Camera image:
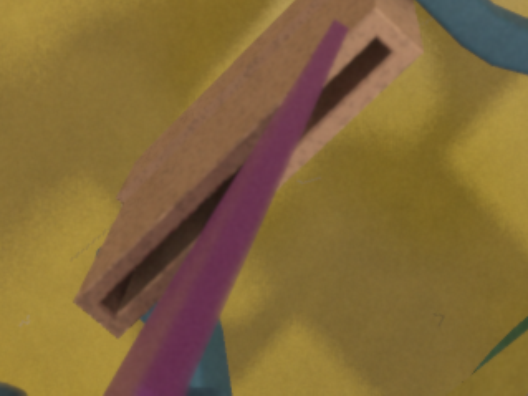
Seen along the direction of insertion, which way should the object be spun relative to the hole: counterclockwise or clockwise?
It should be spun clockwise.

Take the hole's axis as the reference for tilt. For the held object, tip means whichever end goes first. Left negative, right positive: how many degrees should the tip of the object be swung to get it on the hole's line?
-6.6°

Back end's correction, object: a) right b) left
a

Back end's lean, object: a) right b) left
b
